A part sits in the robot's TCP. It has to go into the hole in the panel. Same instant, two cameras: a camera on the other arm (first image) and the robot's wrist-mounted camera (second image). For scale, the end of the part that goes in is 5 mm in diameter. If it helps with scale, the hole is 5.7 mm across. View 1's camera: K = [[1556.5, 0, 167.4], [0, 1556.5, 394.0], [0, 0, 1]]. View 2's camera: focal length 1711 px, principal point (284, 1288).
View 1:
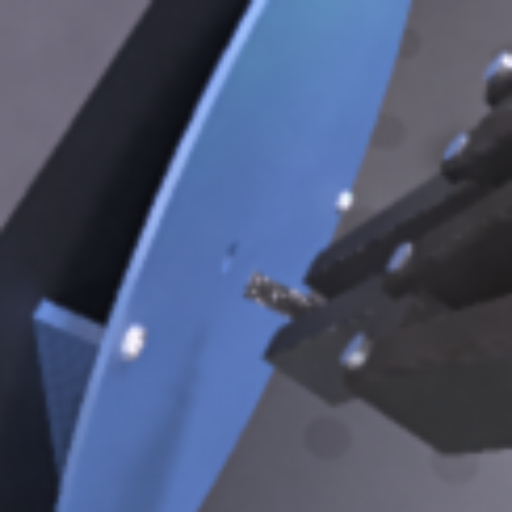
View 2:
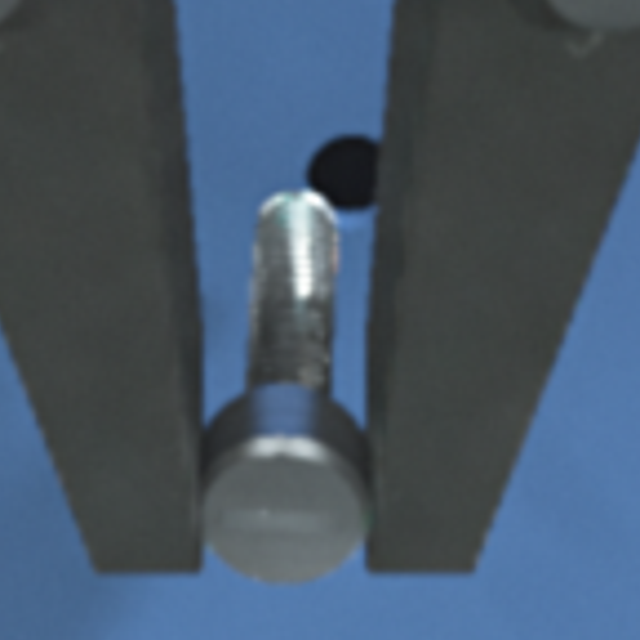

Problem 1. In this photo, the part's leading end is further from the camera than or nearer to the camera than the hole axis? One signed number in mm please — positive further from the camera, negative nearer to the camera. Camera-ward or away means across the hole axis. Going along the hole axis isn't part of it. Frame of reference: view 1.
-1.9
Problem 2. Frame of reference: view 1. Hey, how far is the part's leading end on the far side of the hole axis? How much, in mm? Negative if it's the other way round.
-1.9
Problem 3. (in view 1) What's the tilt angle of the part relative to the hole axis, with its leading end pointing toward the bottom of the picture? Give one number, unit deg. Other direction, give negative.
-2
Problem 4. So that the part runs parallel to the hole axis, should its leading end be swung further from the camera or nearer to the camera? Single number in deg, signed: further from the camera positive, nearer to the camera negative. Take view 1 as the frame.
0
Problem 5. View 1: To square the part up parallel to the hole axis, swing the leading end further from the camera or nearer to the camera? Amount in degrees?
0°
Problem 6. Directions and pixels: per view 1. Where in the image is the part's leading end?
(249, 284)
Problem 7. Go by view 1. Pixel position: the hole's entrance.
(229, 257)
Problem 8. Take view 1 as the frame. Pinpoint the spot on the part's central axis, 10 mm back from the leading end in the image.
(303, 309)
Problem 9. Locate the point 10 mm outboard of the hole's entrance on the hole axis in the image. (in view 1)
(283, 280)
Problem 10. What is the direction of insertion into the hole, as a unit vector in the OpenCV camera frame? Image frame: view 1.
[-0.89, -0.40, 0.20]
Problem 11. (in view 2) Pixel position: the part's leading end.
(296, 230)
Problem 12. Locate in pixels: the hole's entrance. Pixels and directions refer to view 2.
(351, 182)
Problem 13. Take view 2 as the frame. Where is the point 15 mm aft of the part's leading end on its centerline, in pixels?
(287, 408)
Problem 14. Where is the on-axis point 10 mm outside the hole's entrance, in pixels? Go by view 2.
(353, 291)
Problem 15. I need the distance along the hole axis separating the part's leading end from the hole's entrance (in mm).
5.3
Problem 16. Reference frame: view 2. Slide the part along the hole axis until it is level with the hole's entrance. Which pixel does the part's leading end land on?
(296, 174)
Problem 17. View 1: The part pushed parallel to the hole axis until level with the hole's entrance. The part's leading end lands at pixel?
(220, 271)
